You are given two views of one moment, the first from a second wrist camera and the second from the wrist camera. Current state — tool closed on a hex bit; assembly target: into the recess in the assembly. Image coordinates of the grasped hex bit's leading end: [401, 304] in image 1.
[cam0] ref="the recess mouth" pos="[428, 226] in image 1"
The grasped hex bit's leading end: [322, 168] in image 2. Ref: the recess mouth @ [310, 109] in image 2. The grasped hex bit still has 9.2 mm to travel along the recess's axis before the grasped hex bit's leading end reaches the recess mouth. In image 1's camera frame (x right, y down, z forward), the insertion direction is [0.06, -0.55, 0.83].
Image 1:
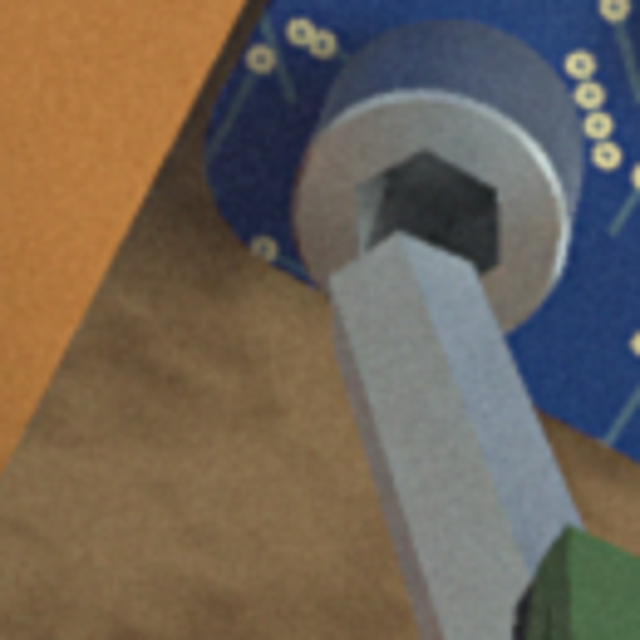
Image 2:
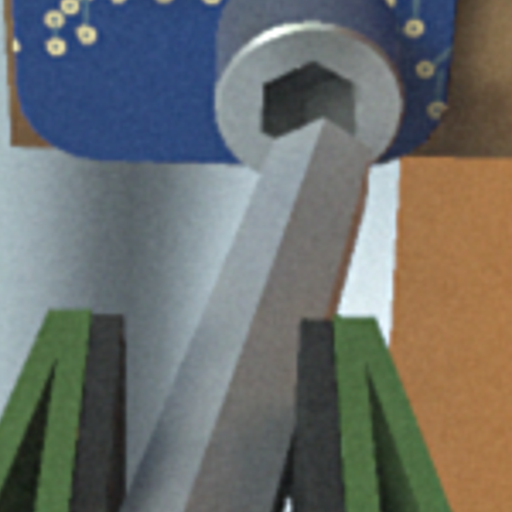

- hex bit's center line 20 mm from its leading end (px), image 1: [461, 469]
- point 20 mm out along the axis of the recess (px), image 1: [379, 383]
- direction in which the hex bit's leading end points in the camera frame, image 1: [-0.22, -0.53, 0.82]
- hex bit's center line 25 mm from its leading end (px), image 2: [283, 284]
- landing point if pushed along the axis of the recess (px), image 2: [318, 109]
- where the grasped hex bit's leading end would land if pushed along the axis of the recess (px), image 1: [422, 235]
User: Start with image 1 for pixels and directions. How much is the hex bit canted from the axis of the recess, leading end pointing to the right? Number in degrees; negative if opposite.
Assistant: -15.1
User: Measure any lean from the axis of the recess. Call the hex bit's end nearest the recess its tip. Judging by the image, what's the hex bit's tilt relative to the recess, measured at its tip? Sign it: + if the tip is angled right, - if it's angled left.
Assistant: -15.1°
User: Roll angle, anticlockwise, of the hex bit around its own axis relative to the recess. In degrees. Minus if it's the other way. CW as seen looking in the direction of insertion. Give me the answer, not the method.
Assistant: 0.0
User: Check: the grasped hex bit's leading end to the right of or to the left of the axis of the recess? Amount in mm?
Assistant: 0.1 mm left
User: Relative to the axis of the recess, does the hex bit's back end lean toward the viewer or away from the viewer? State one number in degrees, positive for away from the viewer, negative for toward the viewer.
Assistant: -6.0
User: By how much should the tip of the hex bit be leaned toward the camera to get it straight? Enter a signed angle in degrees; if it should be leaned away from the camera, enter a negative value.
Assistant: 6.0°
